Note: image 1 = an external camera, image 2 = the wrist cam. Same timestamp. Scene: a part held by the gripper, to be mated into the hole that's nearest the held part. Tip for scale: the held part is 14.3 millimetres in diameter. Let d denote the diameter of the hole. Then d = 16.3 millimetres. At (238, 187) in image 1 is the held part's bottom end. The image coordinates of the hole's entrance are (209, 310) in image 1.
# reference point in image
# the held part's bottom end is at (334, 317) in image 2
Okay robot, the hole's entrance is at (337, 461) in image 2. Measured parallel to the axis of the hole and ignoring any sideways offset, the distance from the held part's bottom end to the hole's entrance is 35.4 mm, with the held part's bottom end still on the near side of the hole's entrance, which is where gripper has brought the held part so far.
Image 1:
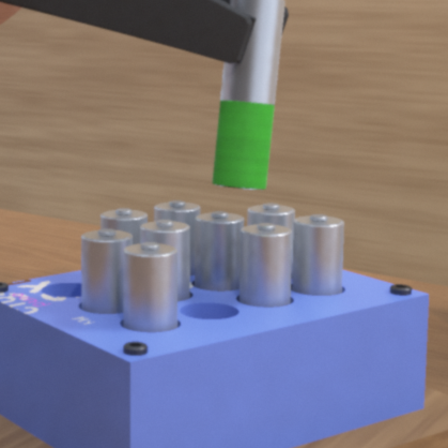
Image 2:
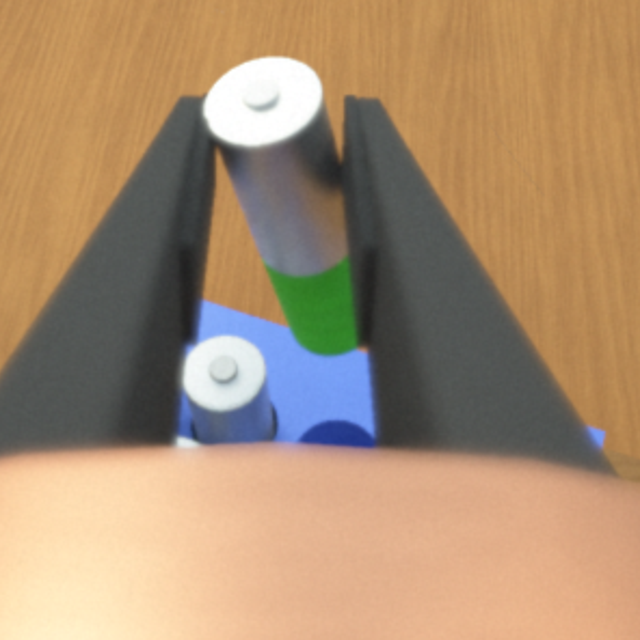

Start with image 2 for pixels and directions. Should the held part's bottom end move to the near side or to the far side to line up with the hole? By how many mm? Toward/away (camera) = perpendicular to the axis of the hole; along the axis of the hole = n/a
near side, 8.5 mm
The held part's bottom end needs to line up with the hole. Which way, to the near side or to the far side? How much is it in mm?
near side, 8.5 mm
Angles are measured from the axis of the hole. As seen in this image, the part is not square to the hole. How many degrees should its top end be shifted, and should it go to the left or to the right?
9 degrees, to the right
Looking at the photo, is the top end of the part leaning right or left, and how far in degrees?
Left, 9°
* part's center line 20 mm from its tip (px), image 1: (246, 112)
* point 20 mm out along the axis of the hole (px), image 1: (210, 240)
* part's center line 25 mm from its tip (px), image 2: (303, 223)
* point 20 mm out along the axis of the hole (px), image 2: (336, 411)
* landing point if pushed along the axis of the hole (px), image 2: (336, 417)
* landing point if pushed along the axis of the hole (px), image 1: (237, 315)
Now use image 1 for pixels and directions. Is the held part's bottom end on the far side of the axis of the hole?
no
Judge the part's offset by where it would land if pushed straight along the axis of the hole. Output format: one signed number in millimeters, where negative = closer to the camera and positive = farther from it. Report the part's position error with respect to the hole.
-4.0
